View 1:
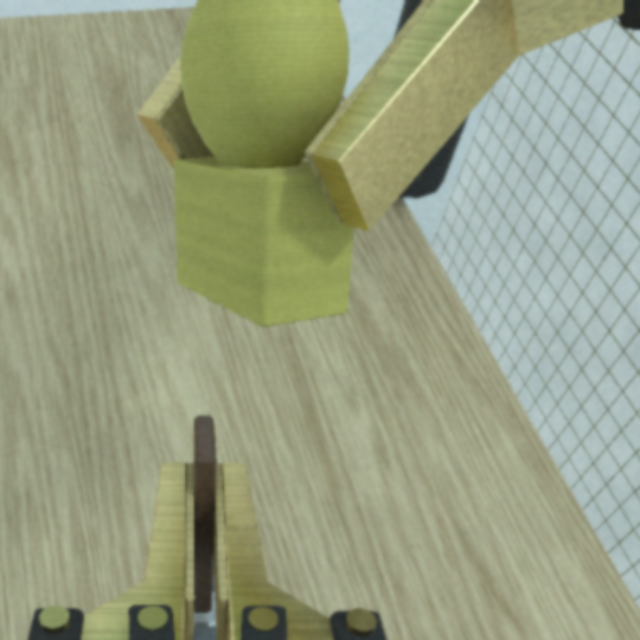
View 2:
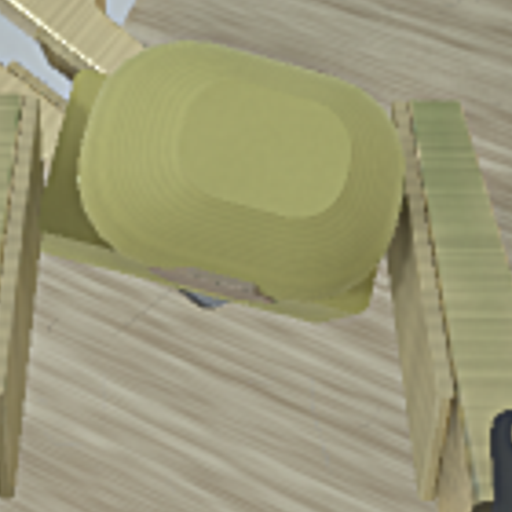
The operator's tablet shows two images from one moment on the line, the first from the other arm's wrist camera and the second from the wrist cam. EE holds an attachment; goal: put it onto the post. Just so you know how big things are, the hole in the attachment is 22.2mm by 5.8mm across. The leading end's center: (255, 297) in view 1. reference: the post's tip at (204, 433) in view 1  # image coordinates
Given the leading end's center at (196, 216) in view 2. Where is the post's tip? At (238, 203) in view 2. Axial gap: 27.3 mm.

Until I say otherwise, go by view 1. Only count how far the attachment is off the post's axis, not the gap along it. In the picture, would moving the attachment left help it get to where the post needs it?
Yes
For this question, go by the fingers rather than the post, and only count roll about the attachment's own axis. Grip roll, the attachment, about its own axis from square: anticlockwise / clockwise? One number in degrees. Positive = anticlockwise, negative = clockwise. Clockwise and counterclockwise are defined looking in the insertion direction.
-14
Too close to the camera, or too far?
Too close.
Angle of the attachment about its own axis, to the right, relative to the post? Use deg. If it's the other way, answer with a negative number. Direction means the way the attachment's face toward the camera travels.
25
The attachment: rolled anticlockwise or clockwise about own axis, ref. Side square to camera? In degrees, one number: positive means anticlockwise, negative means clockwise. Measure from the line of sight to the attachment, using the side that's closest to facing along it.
29
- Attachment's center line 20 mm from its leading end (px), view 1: (258, 169)
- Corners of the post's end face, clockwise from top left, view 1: (198, 414), (210, 414), (212, 454), (199, 454)
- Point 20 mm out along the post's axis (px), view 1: (207, 332)
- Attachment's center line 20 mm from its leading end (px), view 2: (221, 192)
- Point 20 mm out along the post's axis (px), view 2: (260, 187)
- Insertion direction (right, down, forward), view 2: [-0.12, 0.10, 0.99]
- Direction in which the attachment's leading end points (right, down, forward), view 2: [-0.14, 0.13, 0.98]
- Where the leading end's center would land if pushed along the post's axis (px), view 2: (175, 234)
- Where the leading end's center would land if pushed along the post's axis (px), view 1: (247, 441)
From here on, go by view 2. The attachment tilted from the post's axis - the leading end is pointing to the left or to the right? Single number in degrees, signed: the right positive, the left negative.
-1
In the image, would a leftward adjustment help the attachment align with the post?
No
